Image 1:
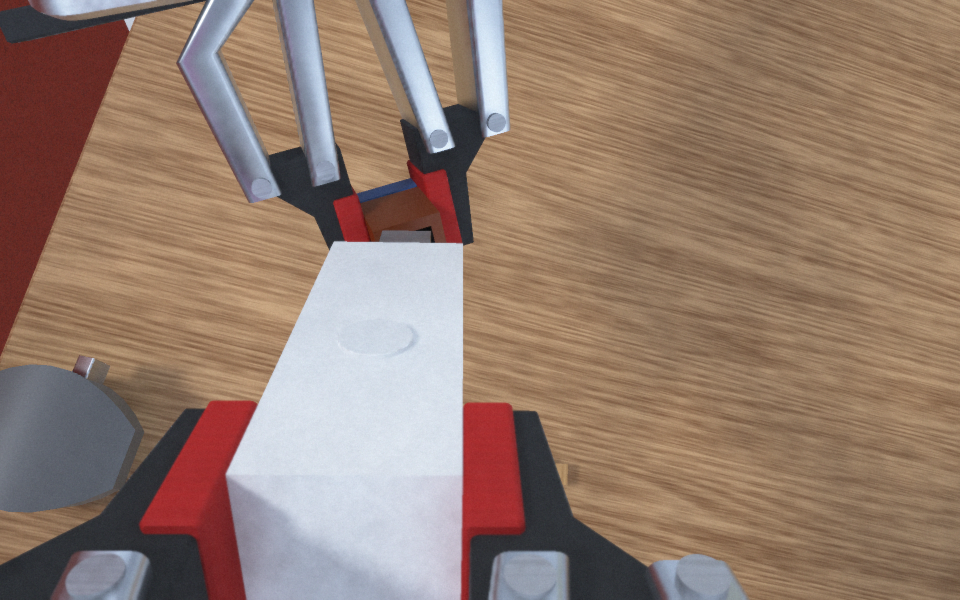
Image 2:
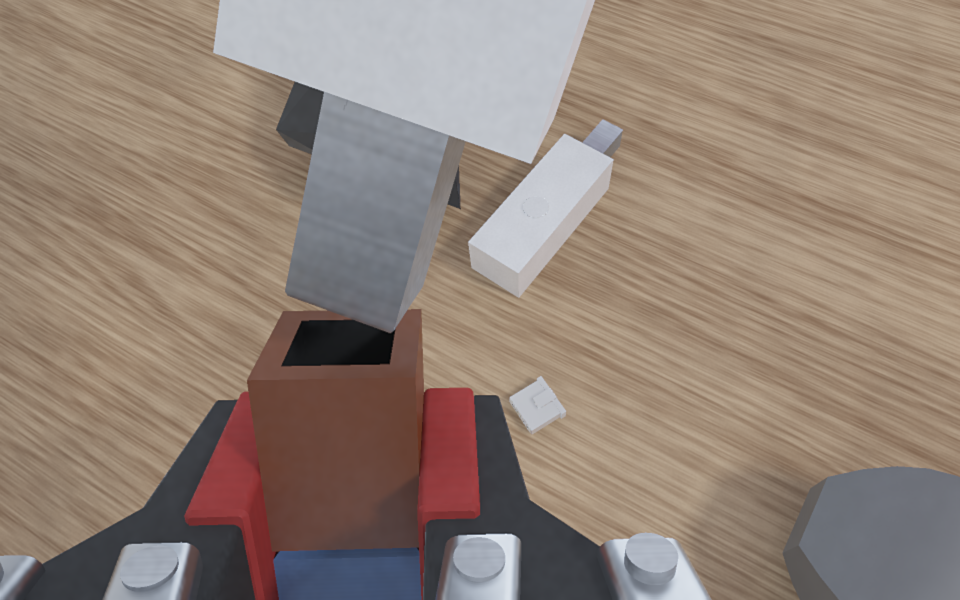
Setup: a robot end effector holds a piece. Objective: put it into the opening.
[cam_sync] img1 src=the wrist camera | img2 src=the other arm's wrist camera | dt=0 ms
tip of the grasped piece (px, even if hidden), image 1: (407, 252)
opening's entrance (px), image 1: (414, 253)
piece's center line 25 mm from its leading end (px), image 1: (398, 299)
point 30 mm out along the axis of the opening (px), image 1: (448, 306)
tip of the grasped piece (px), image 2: (357, 293)
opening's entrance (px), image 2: (343, 341)
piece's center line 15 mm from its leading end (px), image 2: (392, 150)
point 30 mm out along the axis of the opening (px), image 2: (318, 48)
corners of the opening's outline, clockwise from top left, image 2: (301, 320), (397, 318), (389, 364), (280, 366)
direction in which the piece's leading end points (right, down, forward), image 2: [-0.29, 0.86, 0.43]
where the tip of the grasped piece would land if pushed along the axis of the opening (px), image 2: (361, 358)
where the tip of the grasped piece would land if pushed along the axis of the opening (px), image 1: (400, 241)

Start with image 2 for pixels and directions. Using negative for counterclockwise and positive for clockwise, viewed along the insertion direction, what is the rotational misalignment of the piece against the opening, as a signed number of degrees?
+12°

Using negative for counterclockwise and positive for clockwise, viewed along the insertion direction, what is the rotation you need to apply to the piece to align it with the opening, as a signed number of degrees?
-12°

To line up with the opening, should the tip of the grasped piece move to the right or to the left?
left

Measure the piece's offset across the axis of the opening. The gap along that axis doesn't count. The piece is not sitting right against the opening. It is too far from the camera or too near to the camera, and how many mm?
Too near to the camera, by 4 mm.

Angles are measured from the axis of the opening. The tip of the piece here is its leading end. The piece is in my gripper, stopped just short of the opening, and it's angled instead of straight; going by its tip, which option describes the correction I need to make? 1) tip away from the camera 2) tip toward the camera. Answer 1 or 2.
2

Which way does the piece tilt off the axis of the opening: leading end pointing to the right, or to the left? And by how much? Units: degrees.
16 deg left

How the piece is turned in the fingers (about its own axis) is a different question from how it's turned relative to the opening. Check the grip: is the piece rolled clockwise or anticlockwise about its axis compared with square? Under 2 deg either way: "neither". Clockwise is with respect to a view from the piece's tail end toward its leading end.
neither

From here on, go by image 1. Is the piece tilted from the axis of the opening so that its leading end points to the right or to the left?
right

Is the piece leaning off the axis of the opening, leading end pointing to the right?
yes

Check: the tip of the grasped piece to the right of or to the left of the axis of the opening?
left

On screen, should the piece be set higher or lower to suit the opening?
lower
